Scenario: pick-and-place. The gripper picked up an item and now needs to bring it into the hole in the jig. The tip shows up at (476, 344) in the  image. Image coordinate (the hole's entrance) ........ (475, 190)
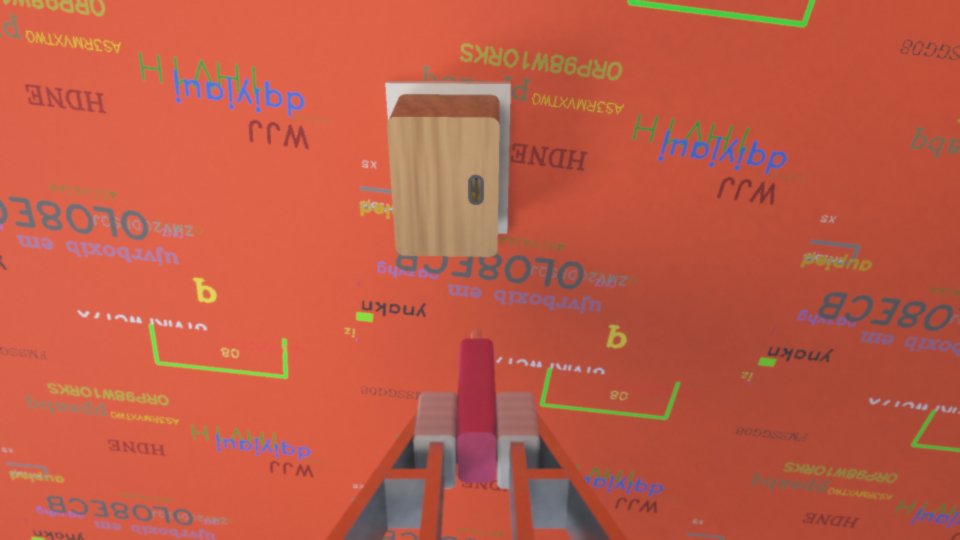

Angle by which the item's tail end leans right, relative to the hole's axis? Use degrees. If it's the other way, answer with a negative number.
1
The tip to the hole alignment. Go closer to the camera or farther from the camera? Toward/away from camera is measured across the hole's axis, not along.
Closer
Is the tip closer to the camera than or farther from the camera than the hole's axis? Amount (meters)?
0.0010 m farther
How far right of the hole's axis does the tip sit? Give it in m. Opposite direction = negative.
0.0029
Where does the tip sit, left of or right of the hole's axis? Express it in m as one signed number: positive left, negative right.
-0.0029
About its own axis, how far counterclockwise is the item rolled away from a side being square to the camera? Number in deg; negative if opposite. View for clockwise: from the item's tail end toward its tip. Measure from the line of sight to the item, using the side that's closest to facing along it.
0
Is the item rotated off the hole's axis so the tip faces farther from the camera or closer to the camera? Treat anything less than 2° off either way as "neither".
Farther
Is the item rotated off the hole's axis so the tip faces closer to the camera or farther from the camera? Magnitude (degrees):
7° farther
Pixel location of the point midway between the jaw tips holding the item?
(476, 415)
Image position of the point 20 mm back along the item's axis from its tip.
(476, 394)
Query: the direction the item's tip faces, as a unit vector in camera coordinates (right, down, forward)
[0.00, -0.40, 0.92]
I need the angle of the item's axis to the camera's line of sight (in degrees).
30
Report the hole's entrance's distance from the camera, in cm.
22.7 cm
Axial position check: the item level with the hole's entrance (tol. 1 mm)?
No
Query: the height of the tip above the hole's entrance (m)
0.0838
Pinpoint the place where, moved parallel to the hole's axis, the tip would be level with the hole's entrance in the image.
(484, 193)
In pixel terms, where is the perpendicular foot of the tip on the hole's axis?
(464, 340)
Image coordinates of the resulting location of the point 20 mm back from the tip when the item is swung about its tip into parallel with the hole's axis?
(473, 404)
